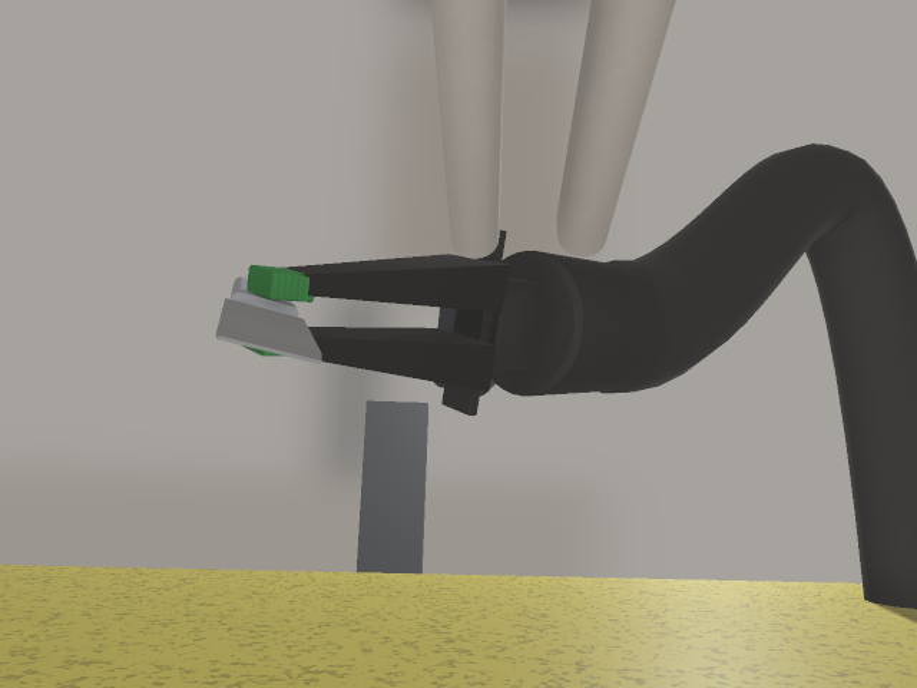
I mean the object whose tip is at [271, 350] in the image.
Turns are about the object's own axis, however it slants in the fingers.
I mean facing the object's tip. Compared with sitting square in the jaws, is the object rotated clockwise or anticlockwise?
Clockwise
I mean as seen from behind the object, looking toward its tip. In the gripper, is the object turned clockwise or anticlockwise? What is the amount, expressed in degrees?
8.9 degrees anticlockwise
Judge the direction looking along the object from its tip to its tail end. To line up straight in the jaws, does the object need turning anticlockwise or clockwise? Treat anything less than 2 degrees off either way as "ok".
Anticlockwise
